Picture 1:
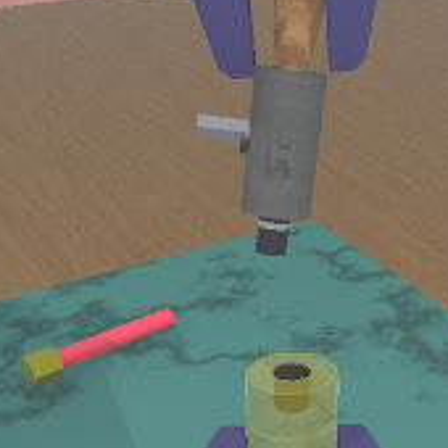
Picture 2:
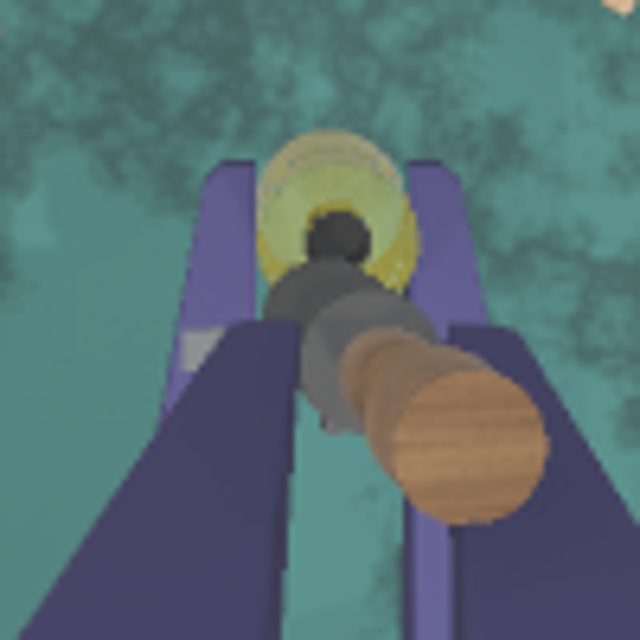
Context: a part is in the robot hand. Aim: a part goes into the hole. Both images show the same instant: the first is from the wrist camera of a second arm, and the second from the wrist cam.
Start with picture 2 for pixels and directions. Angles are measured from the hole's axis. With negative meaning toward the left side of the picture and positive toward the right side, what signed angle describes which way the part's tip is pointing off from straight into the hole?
-7°
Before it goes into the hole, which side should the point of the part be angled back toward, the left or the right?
It should be angled back toward the right.
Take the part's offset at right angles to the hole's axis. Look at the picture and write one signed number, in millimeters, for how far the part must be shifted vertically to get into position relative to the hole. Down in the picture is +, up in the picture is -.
-2 mm
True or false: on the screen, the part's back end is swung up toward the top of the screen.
True
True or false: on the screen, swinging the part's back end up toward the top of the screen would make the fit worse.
True
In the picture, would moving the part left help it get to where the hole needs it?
No
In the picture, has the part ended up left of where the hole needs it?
Yes
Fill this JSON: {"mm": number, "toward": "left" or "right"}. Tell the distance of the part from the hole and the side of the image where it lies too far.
{"mm": 3, "toward": "left"}
